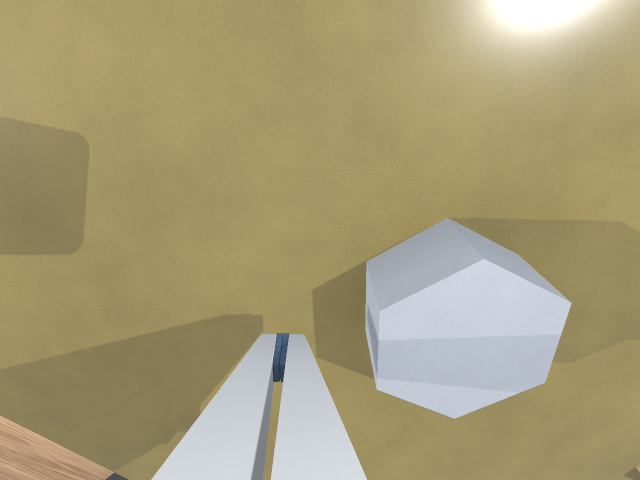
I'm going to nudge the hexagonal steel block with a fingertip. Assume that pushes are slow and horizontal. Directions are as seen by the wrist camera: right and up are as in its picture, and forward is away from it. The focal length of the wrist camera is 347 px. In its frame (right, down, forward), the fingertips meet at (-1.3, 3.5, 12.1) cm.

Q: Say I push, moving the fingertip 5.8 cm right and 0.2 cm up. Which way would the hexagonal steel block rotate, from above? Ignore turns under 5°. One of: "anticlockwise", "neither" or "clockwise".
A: neither

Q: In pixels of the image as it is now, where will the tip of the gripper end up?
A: (448, 335)
